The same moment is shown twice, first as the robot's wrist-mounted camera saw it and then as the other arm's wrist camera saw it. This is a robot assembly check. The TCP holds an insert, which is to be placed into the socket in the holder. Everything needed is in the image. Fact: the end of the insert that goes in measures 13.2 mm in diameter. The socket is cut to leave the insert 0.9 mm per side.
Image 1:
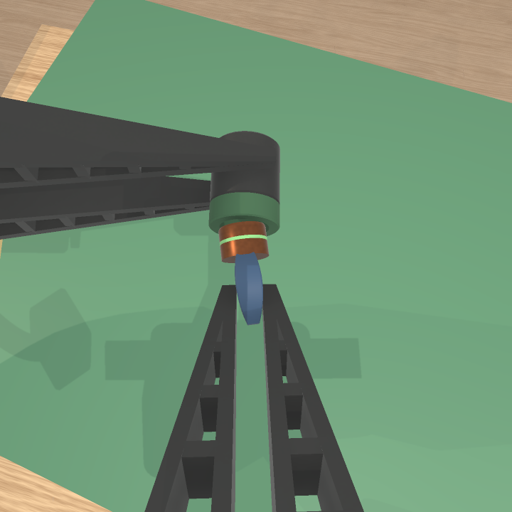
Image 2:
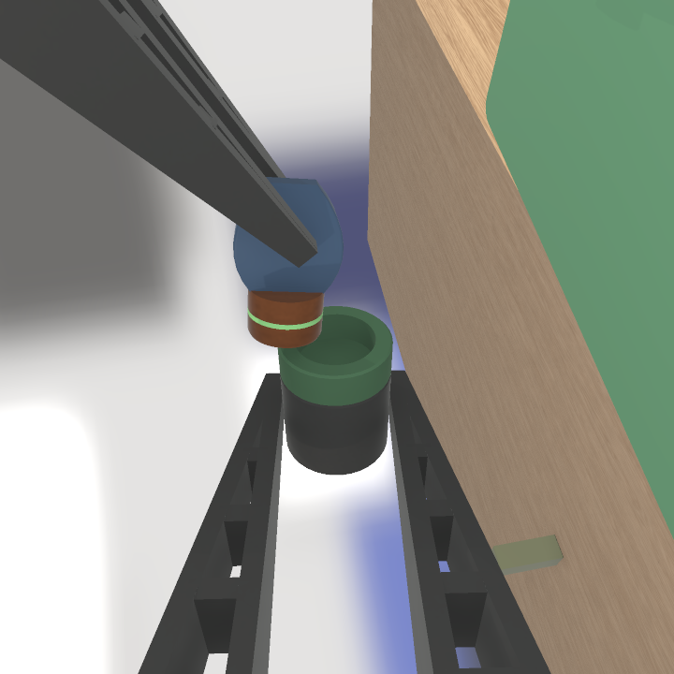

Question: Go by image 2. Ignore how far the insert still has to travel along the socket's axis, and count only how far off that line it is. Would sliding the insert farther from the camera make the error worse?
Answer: No
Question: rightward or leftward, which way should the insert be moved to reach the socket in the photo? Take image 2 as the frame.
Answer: rightward
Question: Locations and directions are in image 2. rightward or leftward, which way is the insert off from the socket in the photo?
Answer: leftward
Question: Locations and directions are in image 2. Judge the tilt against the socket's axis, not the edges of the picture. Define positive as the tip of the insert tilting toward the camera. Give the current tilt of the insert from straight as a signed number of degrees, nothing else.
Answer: 8.4
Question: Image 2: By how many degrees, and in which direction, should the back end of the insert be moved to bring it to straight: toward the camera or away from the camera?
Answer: 8.4°, toward the camera
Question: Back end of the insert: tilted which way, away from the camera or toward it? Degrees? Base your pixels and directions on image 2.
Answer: Away from the camera, 8.4°
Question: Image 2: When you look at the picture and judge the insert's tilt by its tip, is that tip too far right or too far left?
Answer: The tip is too far left.
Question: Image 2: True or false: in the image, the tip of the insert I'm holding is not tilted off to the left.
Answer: False
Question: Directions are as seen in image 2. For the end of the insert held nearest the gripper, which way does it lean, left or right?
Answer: right
